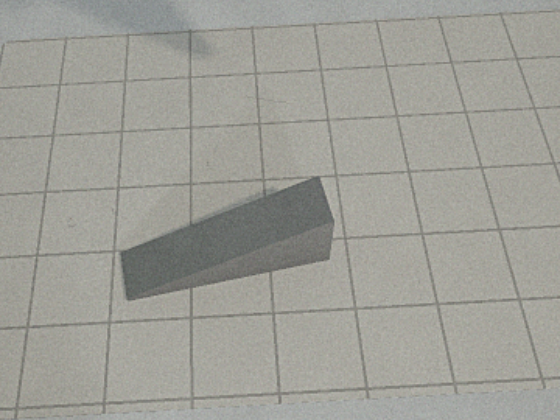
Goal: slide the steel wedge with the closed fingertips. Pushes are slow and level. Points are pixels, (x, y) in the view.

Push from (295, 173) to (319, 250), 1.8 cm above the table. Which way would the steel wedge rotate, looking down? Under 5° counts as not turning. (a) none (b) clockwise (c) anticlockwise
b
